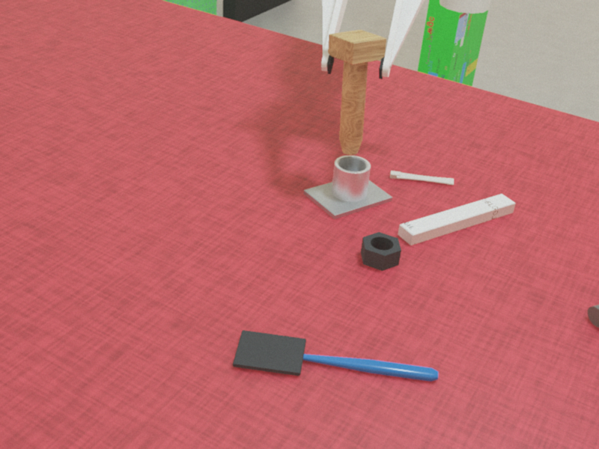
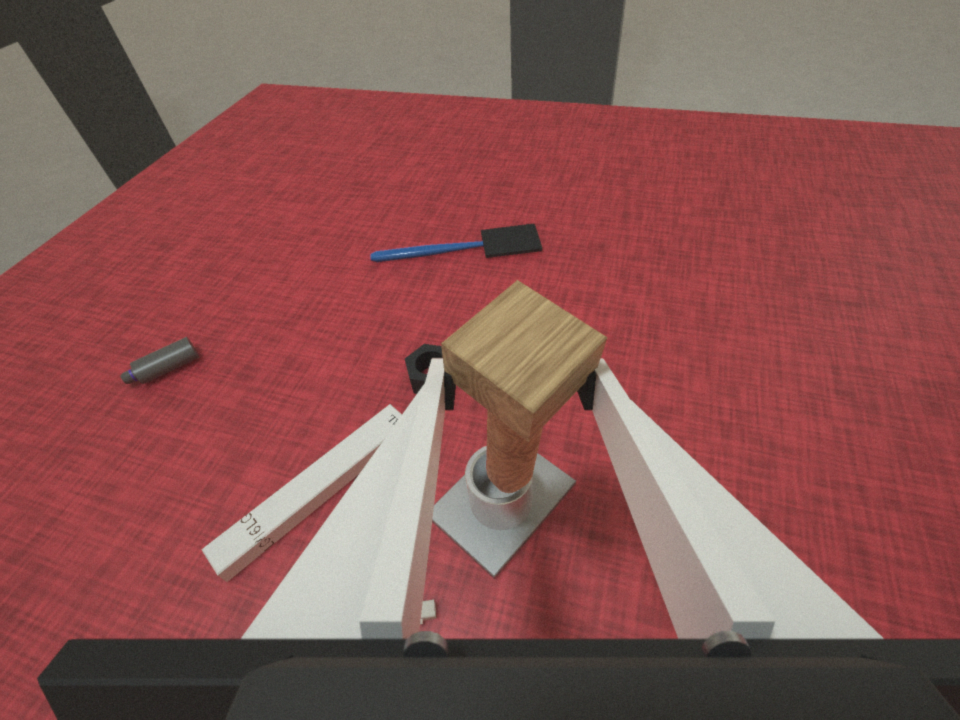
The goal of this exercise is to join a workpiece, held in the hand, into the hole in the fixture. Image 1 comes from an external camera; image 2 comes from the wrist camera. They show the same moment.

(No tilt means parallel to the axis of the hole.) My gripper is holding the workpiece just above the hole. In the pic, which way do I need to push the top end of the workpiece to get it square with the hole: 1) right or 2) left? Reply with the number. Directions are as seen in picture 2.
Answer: 2
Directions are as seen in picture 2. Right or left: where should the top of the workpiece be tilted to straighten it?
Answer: left
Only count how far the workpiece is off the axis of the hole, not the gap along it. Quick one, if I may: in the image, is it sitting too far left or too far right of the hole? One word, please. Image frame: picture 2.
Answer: right
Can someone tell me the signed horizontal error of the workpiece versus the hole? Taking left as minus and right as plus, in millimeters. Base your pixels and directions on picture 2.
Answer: +3.8 mm
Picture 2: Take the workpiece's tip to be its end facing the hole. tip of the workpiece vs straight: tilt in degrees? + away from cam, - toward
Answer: +5°
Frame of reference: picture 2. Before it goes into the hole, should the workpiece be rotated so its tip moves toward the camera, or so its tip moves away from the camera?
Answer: It should be rotated so its tip moves toward the camera.
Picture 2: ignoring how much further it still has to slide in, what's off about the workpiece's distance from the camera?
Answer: it's too close
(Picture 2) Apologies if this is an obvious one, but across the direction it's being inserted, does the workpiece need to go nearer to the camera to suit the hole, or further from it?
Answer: further
